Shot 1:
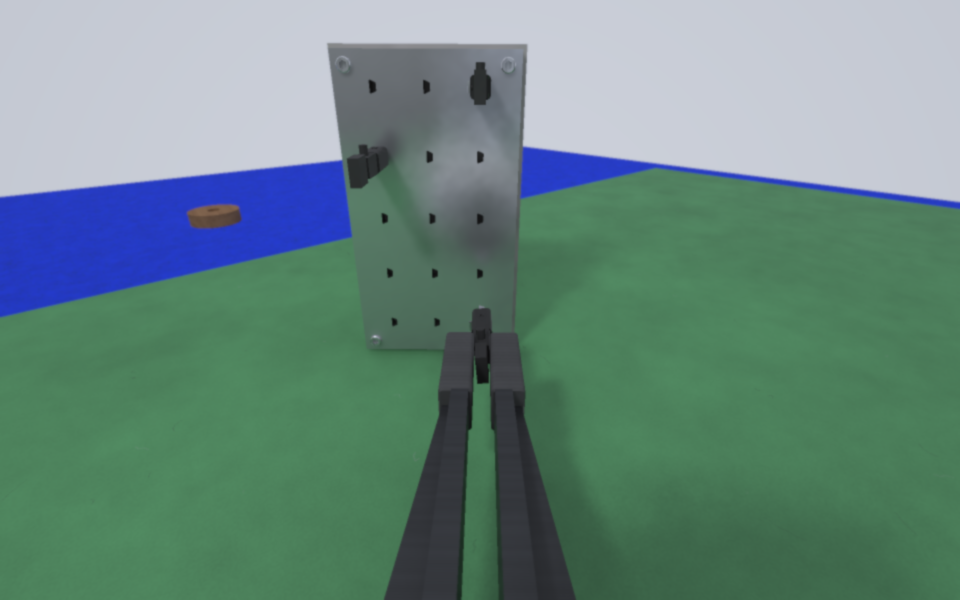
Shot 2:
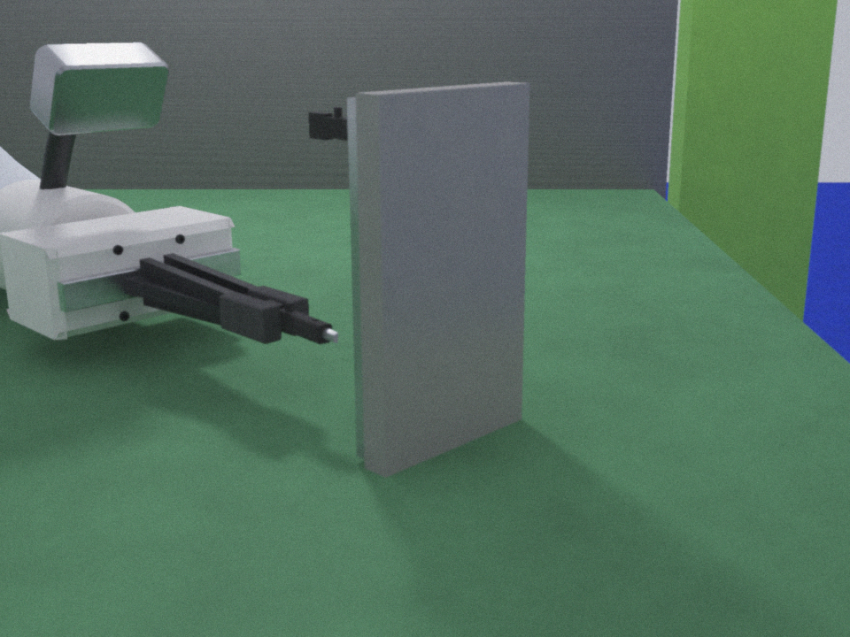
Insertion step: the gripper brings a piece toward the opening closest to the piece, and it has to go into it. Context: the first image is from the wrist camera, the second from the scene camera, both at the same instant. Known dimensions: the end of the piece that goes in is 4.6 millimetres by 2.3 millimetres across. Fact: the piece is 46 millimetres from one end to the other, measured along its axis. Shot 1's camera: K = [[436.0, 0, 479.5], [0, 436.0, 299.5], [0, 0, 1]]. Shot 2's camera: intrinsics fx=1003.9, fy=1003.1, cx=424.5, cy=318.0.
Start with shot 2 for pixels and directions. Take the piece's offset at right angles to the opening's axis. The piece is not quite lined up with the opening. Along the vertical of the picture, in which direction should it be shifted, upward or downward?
Upward
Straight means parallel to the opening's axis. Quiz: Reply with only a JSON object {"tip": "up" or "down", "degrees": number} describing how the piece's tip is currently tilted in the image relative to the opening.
{"tip": "down", "degrees": 2}
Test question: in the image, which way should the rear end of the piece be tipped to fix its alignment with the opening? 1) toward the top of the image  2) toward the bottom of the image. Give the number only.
2
